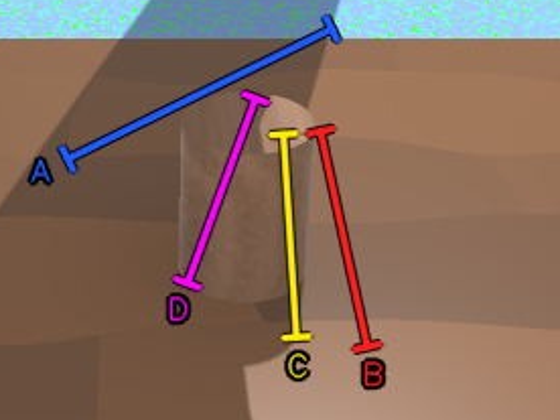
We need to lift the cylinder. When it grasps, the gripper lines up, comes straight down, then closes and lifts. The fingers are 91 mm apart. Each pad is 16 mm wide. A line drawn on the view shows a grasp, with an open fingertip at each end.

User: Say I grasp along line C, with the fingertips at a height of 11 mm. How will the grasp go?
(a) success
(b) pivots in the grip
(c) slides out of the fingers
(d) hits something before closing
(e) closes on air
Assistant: a
